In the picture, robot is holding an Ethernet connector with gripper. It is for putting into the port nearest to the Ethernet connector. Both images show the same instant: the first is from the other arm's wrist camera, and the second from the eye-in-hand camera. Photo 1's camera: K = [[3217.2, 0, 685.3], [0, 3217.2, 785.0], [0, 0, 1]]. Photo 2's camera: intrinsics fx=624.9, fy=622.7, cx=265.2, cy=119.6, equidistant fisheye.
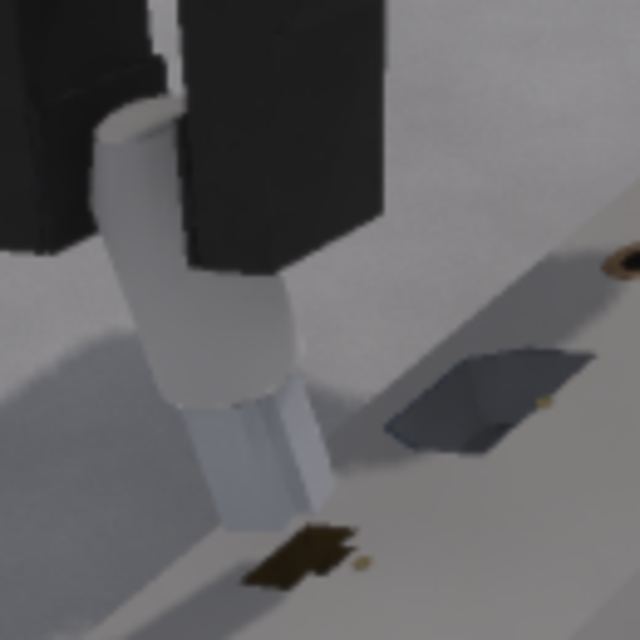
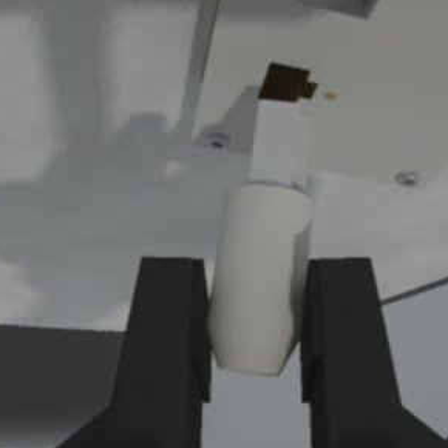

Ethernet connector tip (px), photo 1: (279, 501)
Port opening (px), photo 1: (299, 556)
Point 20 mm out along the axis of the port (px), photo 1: (241, 384)
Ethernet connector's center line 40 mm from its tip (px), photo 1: (153, 146)
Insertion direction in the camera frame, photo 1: [0.22, 0.82, 0.54]
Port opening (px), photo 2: (283, 85)
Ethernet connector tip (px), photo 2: (278, 117)
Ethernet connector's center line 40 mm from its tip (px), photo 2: (250, 354)
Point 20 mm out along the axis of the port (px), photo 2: (269, 188)
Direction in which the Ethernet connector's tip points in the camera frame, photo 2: [0.11, -0.88, 0.46]
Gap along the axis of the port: 7 mm
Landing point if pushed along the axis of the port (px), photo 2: (283, 85)
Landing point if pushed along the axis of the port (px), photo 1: (298, 556)
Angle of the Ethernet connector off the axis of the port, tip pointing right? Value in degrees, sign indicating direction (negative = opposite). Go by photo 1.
+1
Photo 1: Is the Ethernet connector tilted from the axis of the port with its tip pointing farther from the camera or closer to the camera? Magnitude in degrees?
Farther, 3°
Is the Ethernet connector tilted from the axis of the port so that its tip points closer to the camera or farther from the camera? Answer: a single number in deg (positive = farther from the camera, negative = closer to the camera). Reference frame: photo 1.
+3
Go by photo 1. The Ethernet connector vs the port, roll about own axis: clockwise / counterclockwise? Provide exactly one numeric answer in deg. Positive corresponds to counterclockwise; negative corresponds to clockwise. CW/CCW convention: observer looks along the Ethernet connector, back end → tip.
+10
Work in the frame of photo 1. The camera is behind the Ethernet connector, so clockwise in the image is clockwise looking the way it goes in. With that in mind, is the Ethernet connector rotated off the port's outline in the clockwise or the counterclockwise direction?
It's rotated off in the counterclockwise direction.
